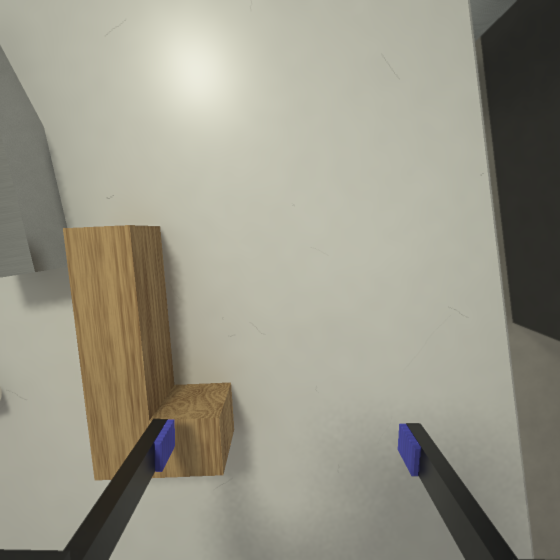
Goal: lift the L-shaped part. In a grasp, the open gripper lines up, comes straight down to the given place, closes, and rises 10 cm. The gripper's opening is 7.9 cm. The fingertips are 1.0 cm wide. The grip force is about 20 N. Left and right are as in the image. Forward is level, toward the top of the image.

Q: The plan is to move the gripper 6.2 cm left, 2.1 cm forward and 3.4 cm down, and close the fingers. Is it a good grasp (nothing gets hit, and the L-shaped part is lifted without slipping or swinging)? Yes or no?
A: Yes

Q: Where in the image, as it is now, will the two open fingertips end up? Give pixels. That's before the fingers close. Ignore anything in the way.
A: (56, 343) and (234, 346)

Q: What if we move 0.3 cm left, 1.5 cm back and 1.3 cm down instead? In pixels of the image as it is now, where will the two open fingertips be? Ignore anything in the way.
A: (179, 449) and (379, 452)

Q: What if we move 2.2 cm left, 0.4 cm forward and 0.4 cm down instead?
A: (117, 416) and (334, 419)

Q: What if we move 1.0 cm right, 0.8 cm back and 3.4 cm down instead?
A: (219, 407) and (395, 410)

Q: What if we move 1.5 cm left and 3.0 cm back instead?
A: (138, 509) and (353, 513)

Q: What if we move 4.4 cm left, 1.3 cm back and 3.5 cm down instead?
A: (102, 416) and (276, 419)
